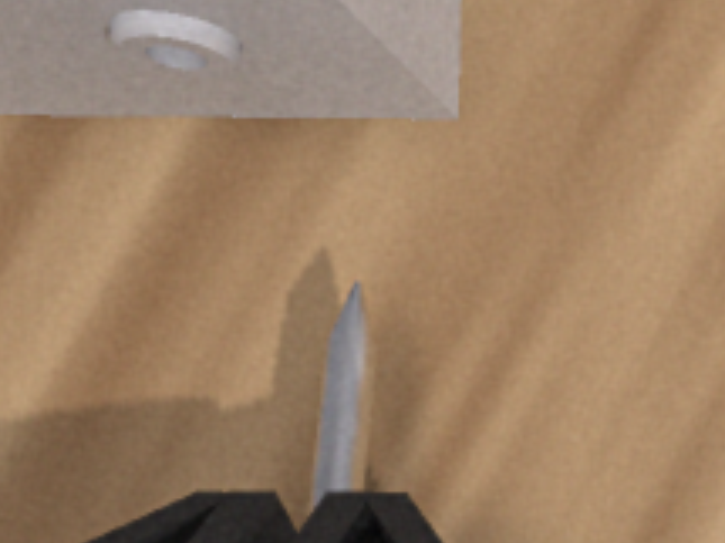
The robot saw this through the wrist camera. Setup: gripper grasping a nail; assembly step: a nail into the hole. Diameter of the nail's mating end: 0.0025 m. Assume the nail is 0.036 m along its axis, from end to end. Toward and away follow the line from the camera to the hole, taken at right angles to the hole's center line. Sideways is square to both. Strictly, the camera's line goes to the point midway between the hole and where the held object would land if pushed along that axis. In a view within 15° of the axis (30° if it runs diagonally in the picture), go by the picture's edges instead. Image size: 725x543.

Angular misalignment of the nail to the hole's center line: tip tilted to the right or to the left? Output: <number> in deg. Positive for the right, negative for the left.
4

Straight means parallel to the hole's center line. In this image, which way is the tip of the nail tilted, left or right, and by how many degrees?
Right, 4 degrees

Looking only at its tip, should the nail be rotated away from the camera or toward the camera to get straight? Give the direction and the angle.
Toward the camera, 9°

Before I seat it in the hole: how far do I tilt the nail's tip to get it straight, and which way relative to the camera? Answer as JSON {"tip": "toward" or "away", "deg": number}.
{"tip": "toward", "deg": 9}

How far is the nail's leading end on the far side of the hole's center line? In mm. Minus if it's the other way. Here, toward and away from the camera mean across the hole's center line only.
1.6
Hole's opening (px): (176, 57)
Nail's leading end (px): (357, 283)
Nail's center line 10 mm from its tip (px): (340, 454)
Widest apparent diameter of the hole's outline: 64 px
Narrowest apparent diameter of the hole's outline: 20 px
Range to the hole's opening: 11.5 cm
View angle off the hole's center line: 69°

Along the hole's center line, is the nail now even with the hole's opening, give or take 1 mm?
No
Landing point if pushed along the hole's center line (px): (362, 100)
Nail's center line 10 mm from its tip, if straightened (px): (353, 463)
